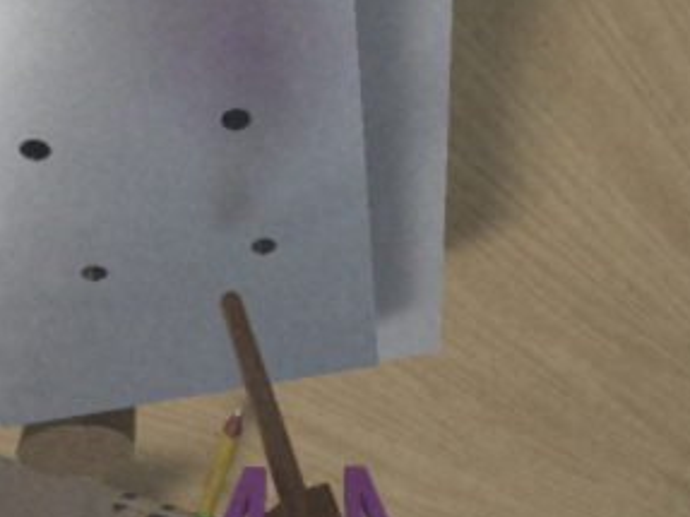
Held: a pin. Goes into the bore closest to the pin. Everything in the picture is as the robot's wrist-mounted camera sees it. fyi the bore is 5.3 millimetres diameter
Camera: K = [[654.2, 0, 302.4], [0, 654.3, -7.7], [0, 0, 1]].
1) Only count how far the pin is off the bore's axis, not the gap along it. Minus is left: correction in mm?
8 mm
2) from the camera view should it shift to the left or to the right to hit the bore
to the right
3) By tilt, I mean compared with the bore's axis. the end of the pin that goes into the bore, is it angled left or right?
left
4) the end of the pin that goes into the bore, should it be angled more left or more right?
right
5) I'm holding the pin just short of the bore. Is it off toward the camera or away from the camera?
It's off away from the camera.
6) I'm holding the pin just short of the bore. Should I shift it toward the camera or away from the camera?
I should shift it toward the camera.
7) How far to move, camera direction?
2 mm toward the camera.
